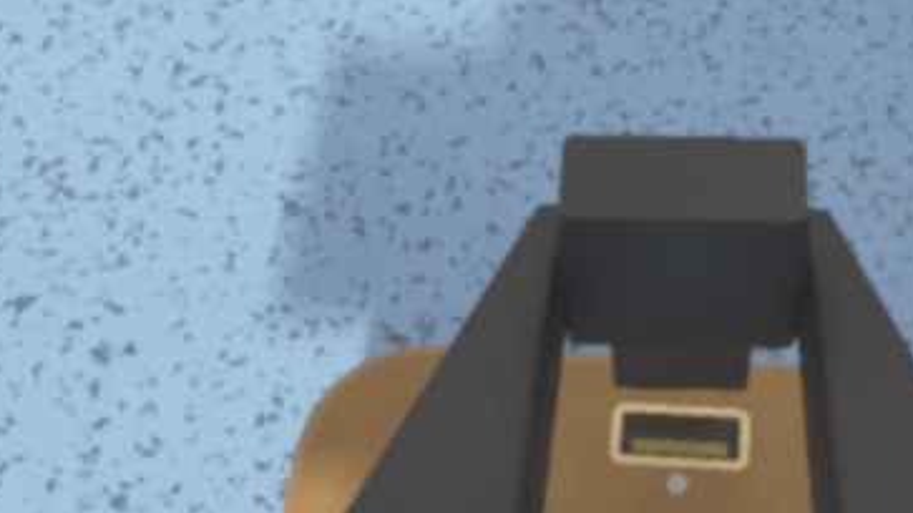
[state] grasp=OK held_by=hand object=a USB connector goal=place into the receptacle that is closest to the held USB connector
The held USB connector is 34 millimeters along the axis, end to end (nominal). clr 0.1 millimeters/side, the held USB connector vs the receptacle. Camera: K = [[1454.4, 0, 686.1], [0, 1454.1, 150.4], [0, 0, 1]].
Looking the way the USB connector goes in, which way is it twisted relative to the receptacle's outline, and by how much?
Counterclockwise, 2°

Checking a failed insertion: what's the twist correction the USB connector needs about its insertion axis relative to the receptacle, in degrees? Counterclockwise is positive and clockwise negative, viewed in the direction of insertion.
-2°

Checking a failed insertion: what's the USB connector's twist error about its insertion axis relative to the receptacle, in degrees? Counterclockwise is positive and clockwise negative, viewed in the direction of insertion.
2°

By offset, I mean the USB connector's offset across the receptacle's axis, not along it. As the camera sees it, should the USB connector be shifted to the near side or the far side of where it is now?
the far side

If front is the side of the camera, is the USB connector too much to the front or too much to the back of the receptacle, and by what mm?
Too much to the front, 0.9 mm.
